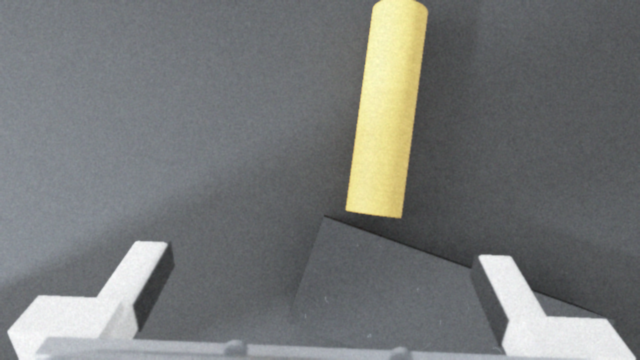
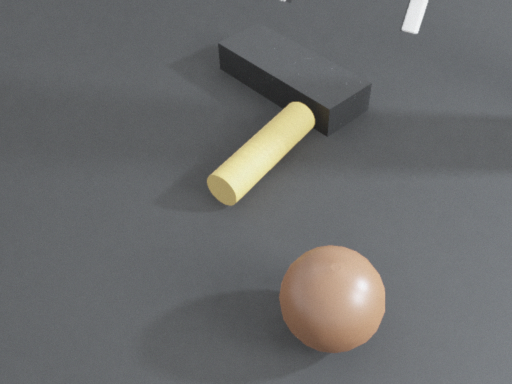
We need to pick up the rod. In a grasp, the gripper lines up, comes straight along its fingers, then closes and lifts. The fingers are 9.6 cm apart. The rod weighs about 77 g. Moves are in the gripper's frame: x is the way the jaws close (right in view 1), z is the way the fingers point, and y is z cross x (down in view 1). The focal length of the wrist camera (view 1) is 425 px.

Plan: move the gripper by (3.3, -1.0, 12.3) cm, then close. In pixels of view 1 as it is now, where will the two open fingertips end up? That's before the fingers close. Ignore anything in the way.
(301, 108) and (471, 114)

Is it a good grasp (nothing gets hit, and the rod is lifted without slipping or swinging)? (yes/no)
yes

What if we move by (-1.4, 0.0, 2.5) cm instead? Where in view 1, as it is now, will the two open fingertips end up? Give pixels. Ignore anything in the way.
(157, 211) and (414, 221)

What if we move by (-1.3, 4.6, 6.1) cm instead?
(201, 252) and (393, 259)

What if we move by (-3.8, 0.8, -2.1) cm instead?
(23, 313) and (355, 327)

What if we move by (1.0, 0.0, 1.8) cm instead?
(218, 223) and (485, 233)

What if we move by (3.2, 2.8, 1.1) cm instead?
(278, 300) and (536, 310)

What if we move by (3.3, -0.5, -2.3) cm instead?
(265, 295) and (625, 310)
